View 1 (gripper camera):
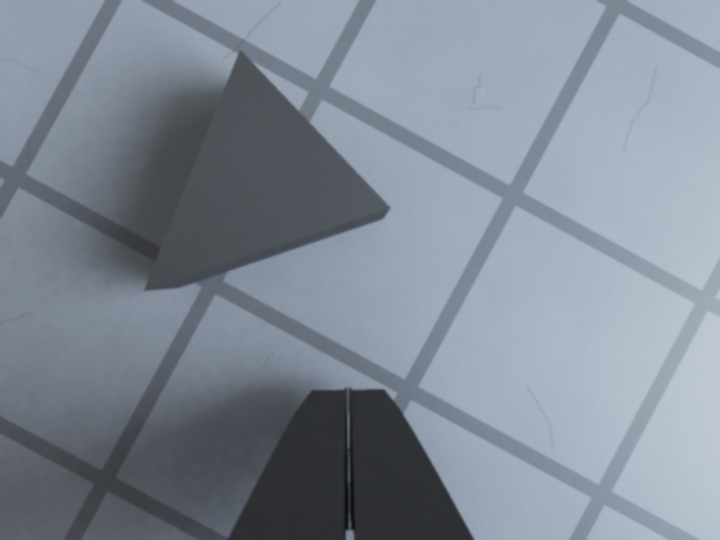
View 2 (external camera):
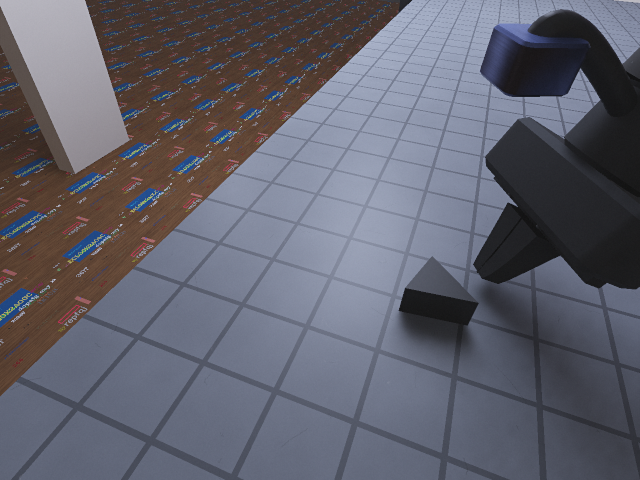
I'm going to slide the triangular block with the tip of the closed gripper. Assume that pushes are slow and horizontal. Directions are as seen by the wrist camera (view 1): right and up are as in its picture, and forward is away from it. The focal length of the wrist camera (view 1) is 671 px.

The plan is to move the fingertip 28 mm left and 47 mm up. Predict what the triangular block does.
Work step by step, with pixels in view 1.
The push goes from (348, 422) to (213, 192).
In view 1, it goes mostly up.
The center of mass is at (266, 190).
The push's line passes left of the center of mass.
Pushing up, left of the center of mass, turns it clockwise.
Answer: It slides, and turns clockwise by about 35° (seen from above).

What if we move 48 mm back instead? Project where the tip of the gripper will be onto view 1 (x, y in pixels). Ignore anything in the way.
(342, 504)
